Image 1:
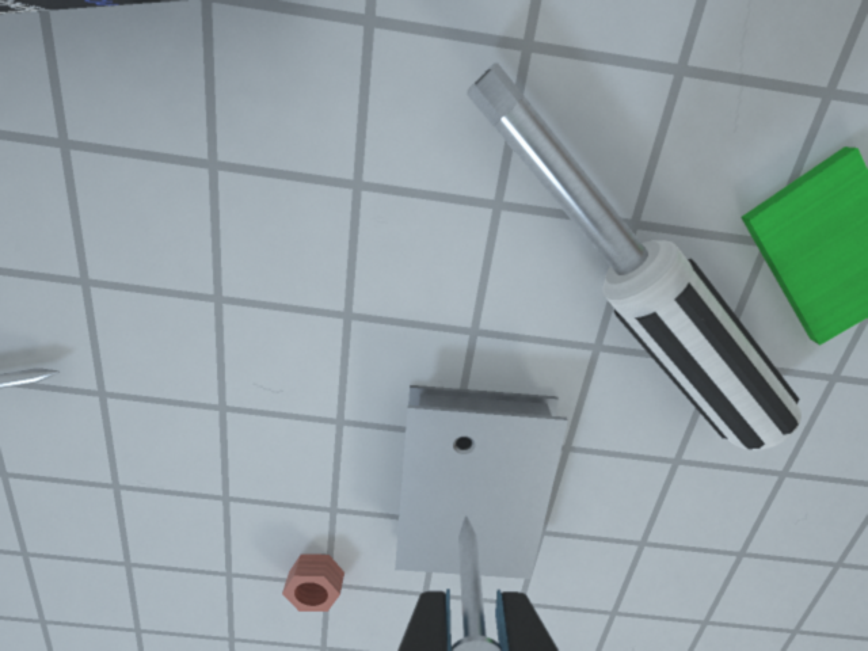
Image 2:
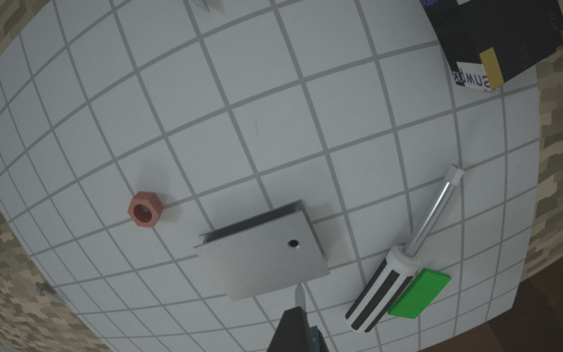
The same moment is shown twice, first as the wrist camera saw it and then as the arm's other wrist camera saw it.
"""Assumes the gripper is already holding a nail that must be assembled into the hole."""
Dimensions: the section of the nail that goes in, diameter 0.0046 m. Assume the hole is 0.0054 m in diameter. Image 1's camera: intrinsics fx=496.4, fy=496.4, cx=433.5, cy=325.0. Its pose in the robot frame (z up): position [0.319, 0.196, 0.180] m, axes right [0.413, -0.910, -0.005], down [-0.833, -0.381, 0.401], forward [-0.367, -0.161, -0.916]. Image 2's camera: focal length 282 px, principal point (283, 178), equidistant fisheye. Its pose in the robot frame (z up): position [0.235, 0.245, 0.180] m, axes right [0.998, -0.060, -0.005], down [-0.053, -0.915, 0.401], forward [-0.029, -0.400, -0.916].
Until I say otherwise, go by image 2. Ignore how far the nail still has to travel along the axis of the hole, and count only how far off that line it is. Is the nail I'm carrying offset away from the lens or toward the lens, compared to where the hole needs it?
It's offset toward the lens.
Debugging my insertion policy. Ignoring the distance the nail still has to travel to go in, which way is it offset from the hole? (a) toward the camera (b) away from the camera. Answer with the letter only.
a
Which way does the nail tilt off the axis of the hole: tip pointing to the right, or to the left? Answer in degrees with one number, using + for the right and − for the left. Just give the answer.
0
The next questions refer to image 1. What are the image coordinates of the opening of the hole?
(464, 445)
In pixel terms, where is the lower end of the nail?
(466, 516)
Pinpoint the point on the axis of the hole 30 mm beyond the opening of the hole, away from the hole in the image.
(470, 517)
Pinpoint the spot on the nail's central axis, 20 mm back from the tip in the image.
(471, 586)
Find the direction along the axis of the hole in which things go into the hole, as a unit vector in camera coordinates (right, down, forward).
[0.01, -0.40, 0.92]
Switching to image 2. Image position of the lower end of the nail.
(299, 281)
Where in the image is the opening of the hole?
(293, 244)
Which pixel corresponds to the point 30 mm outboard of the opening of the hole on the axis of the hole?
(295, 281)
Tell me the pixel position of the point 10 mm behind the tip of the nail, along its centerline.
(299, 297)
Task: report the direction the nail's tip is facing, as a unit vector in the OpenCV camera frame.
[0.01, -0.40, 0.92]
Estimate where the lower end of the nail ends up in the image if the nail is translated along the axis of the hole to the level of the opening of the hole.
(296, 241)
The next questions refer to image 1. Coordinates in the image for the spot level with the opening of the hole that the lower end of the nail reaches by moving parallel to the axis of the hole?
(460, 438)
